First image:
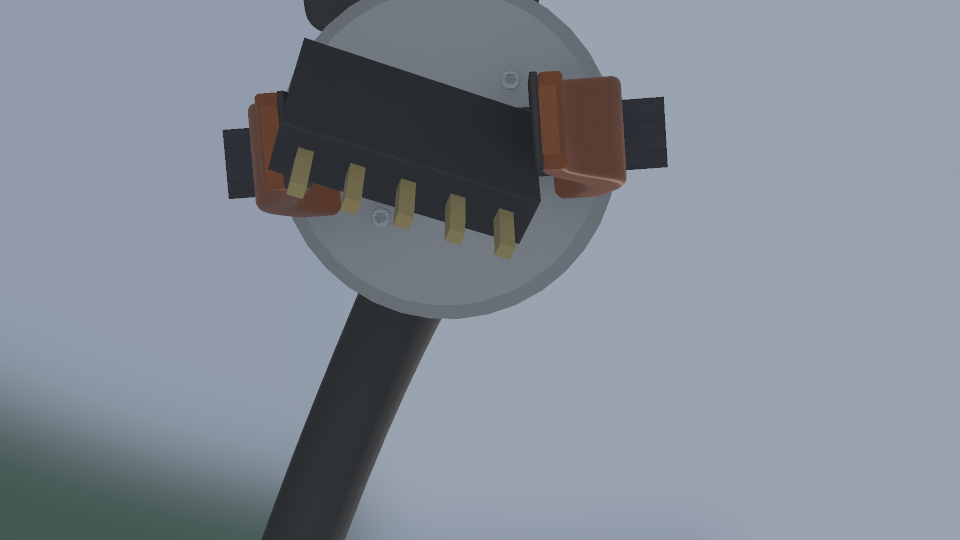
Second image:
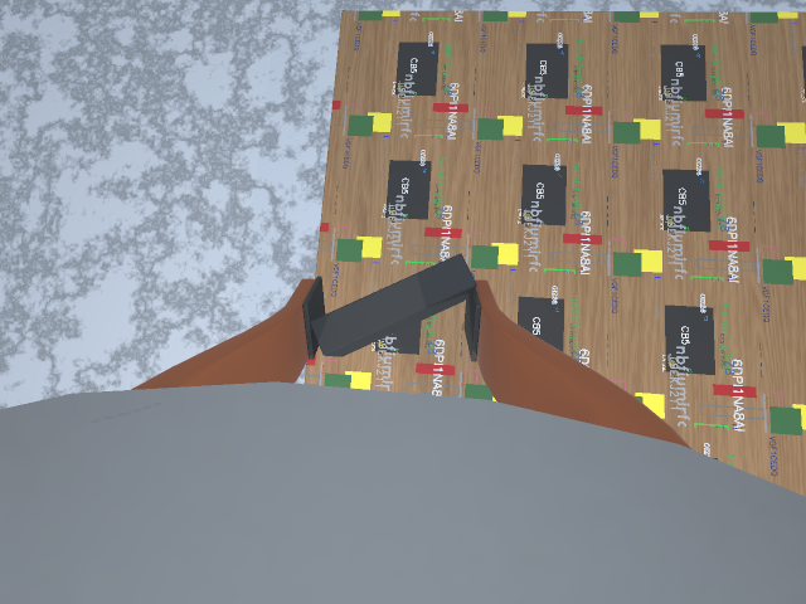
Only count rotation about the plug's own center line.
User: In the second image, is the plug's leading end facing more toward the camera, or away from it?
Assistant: away
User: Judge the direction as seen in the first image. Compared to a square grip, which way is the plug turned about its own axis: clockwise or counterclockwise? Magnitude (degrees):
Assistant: 25° clockwise
